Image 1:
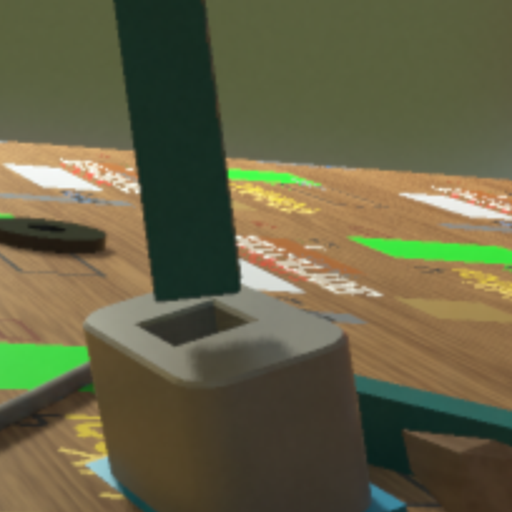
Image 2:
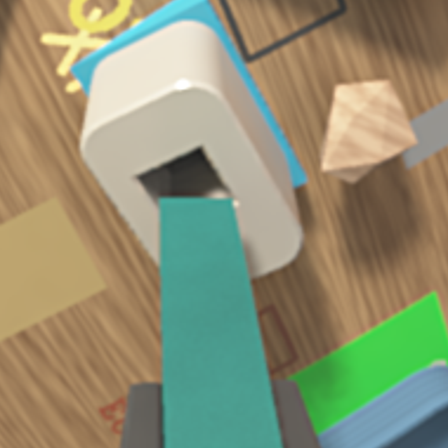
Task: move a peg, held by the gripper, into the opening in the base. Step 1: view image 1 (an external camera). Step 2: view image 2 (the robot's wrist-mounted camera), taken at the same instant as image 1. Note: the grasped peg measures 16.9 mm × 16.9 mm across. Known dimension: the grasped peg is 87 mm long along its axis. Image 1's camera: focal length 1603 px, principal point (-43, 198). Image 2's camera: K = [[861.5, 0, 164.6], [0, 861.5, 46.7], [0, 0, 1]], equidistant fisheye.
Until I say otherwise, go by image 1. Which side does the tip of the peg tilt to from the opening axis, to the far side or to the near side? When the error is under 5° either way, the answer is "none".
Near side

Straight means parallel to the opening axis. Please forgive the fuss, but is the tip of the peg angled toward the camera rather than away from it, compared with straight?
Yes

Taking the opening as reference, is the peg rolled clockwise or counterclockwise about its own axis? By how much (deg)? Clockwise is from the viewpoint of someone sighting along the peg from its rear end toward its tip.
Clockwise, 29°

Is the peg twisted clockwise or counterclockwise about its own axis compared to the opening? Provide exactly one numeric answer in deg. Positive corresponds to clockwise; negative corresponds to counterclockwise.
29

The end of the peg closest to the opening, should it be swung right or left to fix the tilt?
It should be swung right.

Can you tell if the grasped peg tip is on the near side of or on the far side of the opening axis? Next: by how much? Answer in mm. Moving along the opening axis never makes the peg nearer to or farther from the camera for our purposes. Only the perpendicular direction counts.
Near side, 5.4 mm

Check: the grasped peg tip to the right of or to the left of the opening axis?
Right

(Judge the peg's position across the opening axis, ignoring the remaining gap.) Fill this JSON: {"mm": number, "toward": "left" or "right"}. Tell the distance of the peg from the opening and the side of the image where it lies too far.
{"mm": 1.9, "toward": "right"}
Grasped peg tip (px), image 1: (199, 291)
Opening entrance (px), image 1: (195, 322)
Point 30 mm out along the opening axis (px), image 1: (171, 184)
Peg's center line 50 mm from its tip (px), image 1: (166, 45)
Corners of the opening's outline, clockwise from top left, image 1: (139, 323), (212, 301), (253, 320), (176, 344)
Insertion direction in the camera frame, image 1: [0.20, 0.95, 0.24]
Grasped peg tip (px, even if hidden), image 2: (195, 229)
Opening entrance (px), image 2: (185, 191)
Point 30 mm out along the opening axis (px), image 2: (187, 270)
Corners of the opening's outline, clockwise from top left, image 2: (135, 178), (201, 148), (234, 202), (171, 230)
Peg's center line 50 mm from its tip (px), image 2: (208, 355)
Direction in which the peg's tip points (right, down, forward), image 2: [-0.02, -0.27, 0.96]
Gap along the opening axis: 8.4 mm
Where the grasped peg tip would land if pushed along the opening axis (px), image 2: (194, 209)
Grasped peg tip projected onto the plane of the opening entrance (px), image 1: (205, 329)

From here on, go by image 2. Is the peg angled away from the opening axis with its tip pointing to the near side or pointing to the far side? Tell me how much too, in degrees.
Far side, 8°

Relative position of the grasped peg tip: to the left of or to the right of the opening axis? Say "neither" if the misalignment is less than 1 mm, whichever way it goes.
Right

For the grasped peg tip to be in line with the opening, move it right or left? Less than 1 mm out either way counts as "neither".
Left
